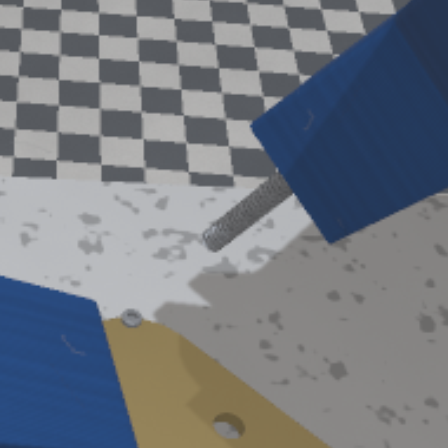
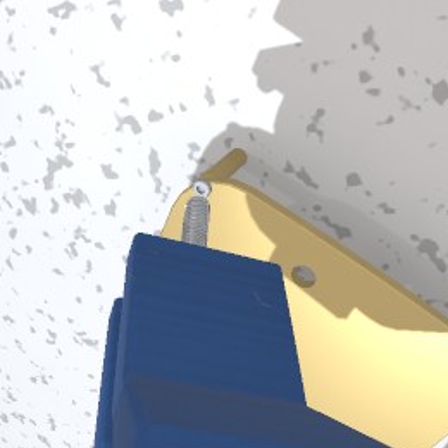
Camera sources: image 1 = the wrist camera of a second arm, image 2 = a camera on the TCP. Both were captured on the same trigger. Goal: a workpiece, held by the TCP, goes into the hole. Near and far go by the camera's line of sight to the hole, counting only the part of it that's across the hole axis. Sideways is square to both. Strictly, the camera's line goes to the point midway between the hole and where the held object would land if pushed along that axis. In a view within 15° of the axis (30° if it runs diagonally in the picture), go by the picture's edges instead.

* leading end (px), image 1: (210, 241)
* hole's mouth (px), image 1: (229, 425)
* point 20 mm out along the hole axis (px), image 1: (266, 364)
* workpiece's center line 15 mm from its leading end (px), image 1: (264, 199)
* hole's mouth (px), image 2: (303, 276)
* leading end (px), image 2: (198, 205)
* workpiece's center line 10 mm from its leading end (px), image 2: (194, 233)
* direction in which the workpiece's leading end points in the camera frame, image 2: [0.07, -0.68, 0.73]
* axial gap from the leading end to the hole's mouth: 20.9 mm
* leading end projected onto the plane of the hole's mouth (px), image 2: (239, 167)
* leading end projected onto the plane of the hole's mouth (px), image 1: (180, 312)
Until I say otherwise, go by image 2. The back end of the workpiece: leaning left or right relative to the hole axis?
right
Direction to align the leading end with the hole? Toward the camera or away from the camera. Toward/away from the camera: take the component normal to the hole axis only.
away
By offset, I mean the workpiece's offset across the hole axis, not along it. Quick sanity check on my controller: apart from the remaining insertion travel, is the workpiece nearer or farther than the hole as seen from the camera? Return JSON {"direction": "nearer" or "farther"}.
{"direction": "nearer"}
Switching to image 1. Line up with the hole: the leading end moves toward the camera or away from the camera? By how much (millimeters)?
toward, 23.4 mm
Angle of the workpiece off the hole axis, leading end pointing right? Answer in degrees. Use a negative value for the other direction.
-23.2
